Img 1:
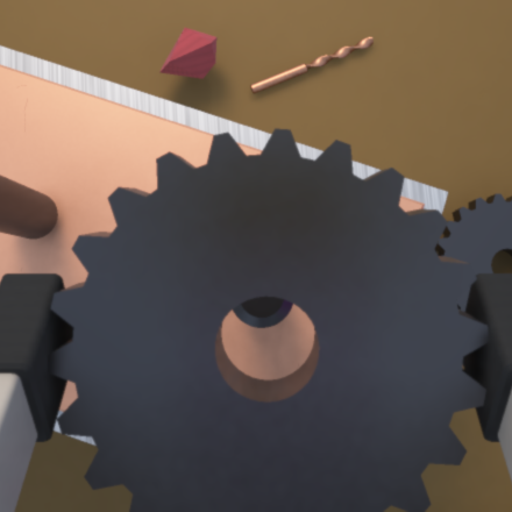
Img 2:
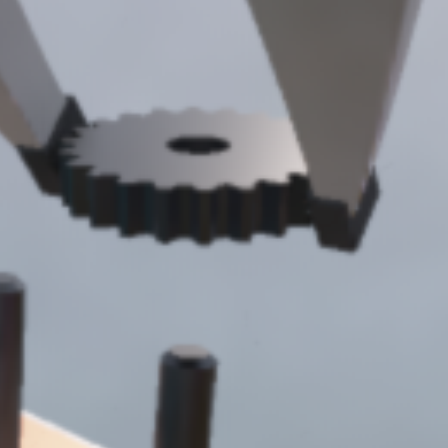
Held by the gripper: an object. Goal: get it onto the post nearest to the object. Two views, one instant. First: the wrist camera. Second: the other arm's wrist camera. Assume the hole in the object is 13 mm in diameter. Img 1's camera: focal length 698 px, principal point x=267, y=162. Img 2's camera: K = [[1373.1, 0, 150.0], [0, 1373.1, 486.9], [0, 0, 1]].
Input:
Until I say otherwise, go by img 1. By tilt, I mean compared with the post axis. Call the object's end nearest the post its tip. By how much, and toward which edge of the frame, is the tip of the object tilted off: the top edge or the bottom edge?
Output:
7.4° toward the top edge

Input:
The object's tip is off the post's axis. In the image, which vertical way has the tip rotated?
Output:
Up

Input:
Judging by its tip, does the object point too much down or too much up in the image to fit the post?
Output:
up

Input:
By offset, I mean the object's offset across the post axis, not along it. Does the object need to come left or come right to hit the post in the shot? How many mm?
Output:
Left, 1.2 mm

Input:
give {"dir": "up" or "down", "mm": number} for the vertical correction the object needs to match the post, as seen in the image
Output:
{"dir": "up", "mm": 5.2}

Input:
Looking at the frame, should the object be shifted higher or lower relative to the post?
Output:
Higher

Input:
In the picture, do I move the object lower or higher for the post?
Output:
Move it higher in the picture.
